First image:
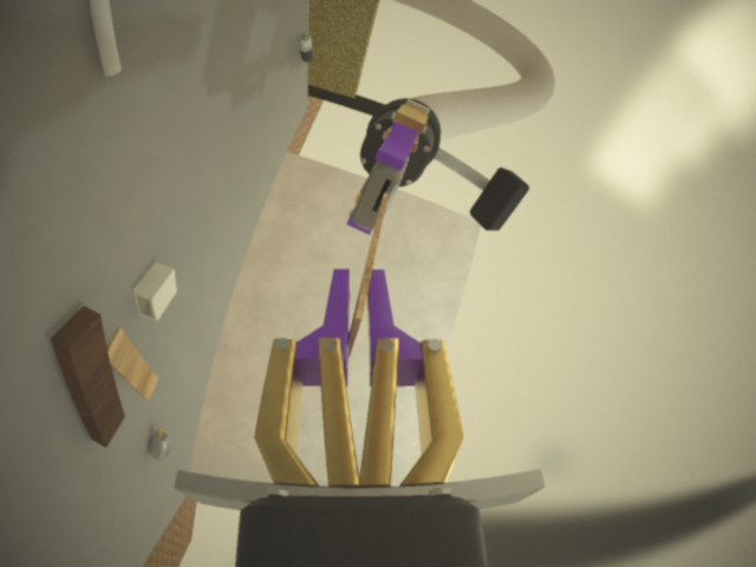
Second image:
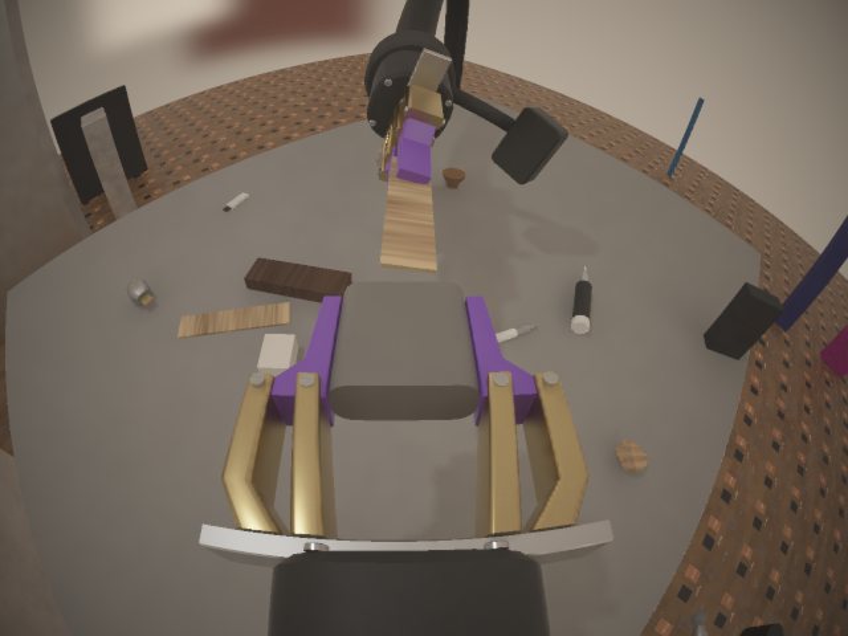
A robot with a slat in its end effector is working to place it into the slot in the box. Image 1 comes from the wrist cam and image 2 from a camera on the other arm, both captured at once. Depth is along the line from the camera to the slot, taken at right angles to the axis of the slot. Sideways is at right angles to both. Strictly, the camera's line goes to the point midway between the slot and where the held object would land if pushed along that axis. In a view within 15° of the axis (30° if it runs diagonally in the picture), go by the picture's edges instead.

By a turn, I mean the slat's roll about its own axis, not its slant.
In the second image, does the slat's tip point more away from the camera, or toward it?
Toward

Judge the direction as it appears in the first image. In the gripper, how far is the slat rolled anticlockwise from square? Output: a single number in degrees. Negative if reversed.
-12

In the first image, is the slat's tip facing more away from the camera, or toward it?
Away

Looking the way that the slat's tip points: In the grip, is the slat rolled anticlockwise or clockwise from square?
Clockwise
